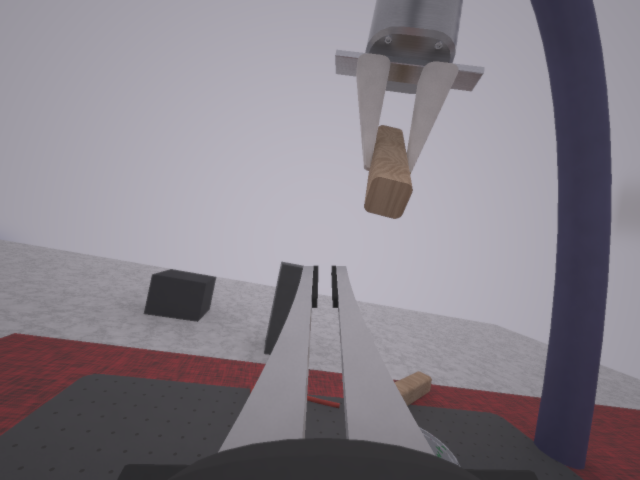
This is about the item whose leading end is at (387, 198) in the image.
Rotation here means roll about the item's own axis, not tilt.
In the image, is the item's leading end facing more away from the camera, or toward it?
Toward
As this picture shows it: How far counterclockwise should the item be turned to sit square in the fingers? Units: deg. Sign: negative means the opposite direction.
5
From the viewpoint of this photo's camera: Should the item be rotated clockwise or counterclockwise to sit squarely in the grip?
Counterclockwise
